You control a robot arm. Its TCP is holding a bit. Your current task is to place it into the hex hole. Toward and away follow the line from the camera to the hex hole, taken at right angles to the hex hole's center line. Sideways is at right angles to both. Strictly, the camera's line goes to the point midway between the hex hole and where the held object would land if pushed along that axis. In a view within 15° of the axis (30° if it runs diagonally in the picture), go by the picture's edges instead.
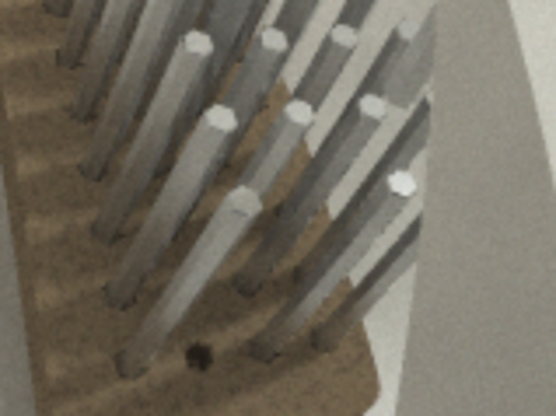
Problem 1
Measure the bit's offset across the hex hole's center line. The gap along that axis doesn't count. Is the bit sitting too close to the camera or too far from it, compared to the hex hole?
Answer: Too far

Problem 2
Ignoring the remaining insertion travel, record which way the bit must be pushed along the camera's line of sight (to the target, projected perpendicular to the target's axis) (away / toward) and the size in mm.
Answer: Toward, 8.0 mm

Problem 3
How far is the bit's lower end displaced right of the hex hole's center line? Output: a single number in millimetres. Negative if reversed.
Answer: 0.5

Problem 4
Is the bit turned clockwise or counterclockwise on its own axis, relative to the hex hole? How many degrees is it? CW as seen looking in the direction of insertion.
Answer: Hard to tell from this view: probably between 13.0 degrees clockwise and 18.0 degrees counterclockwise. I'd look again from closer, or from another side.

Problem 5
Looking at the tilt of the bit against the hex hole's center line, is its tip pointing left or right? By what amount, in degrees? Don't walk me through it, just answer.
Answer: 0.0 degrees

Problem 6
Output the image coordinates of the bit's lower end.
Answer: (398,95)

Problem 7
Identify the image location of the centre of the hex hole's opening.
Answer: (199,355)

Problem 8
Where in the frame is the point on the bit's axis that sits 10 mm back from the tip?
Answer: (430,46)

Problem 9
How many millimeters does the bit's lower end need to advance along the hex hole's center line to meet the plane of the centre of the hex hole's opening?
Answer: 70.0 mm

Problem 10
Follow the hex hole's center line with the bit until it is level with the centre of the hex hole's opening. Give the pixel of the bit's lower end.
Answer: (226,327)

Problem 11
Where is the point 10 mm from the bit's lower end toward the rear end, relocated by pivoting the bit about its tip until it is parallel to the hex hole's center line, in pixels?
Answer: (430,46)
